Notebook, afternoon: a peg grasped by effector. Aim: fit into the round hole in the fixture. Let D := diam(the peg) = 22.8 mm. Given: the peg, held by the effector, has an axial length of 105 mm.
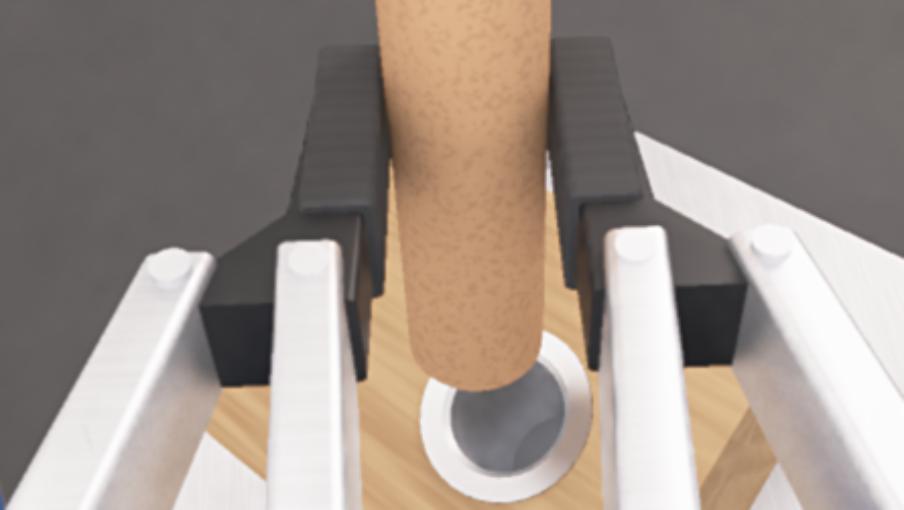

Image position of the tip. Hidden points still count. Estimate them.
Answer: (476, 340)

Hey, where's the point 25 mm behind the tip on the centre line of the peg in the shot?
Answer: (472, 238)

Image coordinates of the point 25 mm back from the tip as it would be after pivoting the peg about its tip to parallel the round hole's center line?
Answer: (428, 287)

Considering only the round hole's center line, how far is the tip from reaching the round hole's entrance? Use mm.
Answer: 30.8 mm

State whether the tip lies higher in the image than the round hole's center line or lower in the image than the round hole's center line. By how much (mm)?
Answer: Higher, 3.2 mm

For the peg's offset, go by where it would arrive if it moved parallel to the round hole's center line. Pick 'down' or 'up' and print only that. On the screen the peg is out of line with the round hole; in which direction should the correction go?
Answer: down

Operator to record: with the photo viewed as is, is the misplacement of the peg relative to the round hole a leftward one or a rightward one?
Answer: Rightward

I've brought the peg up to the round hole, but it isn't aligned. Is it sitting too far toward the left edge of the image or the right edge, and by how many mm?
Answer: The right edge, 3.7 mm

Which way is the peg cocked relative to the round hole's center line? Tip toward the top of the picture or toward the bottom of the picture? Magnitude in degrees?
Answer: Down, 19.4°

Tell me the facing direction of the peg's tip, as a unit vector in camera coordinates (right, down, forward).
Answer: [0.01, 0.77, 0.64]

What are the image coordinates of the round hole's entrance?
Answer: (504, 409)

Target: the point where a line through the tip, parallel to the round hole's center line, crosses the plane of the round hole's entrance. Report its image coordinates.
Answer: (522, 392)

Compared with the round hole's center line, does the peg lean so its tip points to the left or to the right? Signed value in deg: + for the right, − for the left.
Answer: -14.4

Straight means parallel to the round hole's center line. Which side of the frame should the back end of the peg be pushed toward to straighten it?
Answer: Left

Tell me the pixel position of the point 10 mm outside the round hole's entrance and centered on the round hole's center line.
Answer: (490, 395)
